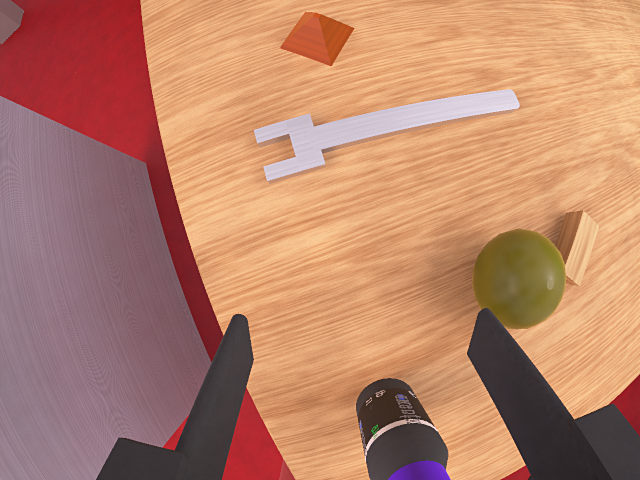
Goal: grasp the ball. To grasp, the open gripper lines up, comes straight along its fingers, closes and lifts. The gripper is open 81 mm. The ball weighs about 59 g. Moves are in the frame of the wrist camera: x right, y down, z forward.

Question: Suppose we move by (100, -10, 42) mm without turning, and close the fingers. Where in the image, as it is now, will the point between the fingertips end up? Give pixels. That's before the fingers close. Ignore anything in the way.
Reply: (527, 284)

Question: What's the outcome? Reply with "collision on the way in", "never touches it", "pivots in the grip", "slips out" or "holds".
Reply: holds

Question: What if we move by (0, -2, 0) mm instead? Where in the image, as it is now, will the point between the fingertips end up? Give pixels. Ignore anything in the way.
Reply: (366, 333)

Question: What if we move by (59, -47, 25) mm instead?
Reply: (483, 213)
